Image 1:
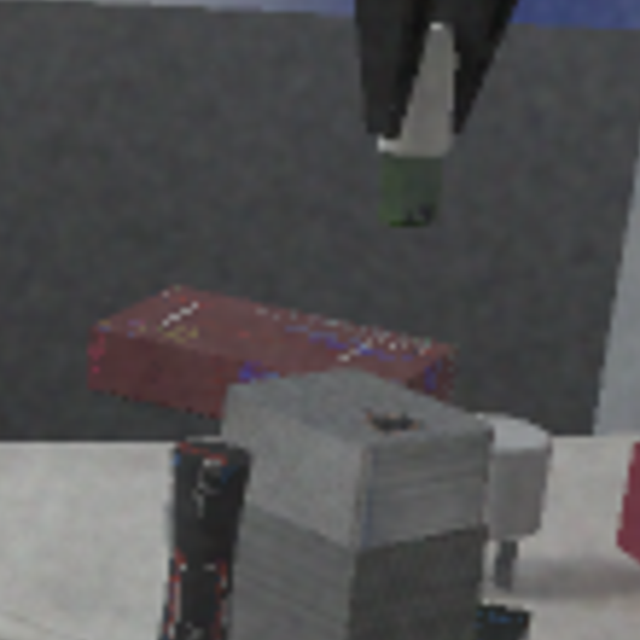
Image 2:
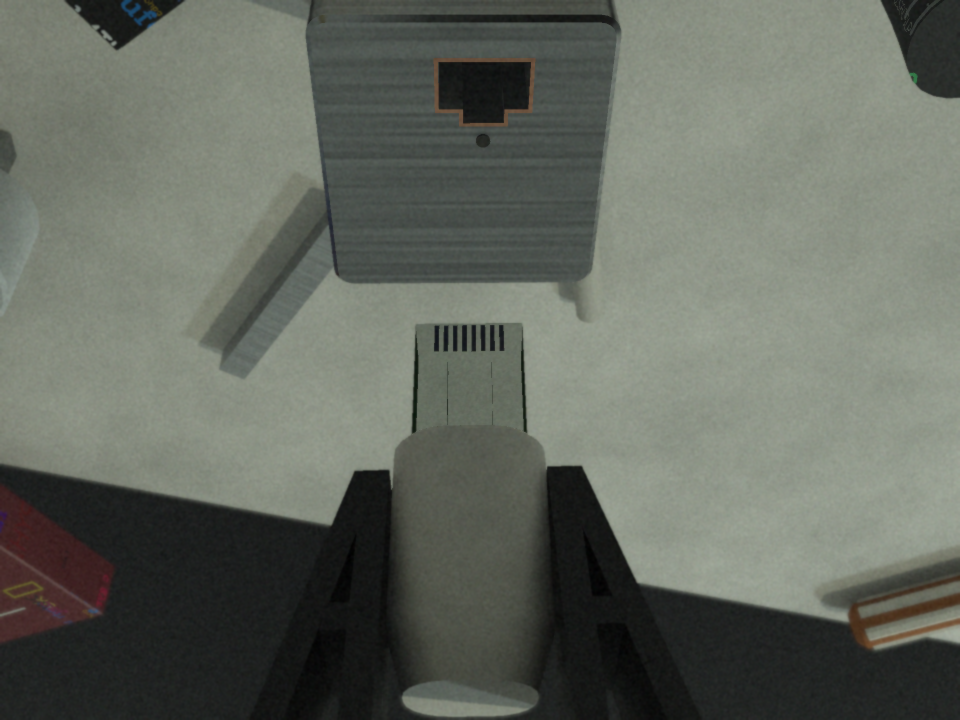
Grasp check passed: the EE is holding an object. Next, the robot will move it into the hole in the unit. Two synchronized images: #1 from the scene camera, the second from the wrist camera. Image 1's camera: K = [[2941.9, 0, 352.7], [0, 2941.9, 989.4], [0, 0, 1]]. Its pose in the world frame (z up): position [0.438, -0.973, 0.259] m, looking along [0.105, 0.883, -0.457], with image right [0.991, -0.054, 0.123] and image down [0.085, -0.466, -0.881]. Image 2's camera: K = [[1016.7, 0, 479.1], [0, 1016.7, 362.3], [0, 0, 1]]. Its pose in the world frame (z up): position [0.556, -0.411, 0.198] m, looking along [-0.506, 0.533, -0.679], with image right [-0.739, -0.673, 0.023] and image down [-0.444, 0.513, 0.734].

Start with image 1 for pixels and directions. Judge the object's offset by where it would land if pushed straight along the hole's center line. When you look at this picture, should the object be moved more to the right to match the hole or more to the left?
right

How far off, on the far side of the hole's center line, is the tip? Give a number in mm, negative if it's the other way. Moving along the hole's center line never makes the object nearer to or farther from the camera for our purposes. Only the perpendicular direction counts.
6

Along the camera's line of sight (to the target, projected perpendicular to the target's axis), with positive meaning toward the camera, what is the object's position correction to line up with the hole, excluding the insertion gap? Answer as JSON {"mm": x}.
{"mm": 6}

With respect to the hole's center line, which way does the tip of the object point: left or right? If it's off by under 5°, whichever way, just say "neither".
neither

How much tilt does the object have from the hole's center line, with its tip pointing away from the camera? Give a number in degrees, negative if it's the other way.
-4
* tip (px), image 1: (408, 224)
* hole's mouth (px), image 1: (395, 424)
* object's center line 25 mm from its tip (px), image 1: (416, 100)
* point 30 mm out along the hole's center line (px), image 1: (414, 286)
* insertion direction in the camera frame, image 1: [-0.12, 0.88, 0.46]
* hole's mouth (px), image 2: (484, 85)
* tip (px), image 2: (469, 340)
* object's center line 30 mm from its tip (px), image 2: (470, 592)
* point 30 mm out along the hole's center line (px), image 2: (490, 230)
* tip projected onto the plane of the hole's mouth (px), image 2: (464, 126)
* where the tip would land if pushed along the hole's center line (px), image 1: (383, 414)

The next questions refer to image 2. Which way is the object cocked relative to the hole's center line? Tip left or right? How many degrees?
right, 1°

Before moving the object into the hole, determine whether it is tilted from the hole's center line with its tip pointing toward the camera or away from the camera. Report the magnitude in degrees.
toward, 6°

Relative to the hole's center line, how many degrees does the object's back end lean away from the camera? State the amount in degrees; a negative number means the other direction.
6
